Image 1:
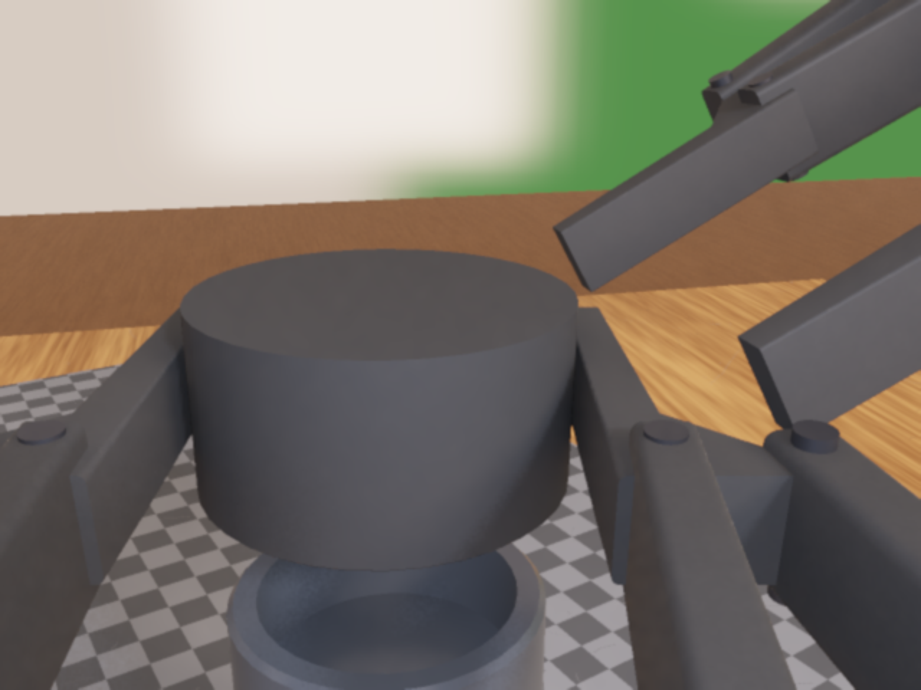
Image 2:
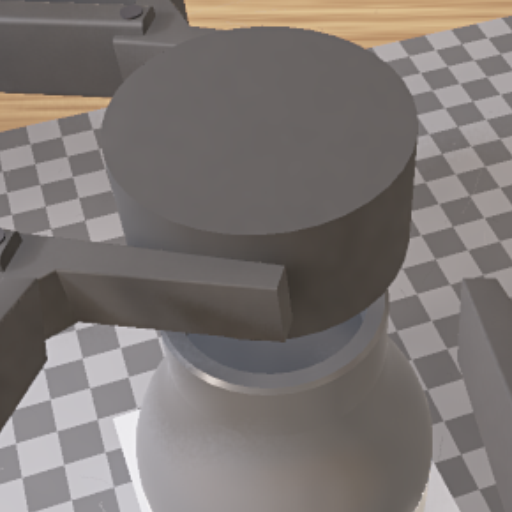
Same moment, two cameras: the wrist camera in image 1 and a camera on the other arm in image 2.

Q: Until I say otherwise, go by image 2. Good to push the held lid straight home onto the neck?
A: Yes. It's lined up and straight, so guide it straight on.
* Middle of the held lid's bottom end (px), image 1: (385, 469)
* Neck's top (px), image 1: (388, 586)
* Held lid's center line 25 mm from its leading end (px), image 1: (383, 304)
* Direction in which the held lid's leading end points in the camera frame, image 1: [-0.01, 0.94, 0.33]
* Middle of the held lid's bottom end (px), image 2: (269, 230)
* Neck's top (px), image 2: (272, 296)
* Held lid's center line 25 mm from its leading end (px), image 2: (260, 127)
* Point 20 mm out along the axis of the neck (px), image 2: (266, 227)
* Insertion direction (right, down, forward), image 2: [0.01, 0.63, 0.78]
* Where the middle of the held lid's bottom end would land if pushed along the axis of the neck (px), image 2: (275, 297)
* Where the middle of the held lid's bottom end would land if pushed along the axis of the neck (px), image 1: (389, 584)
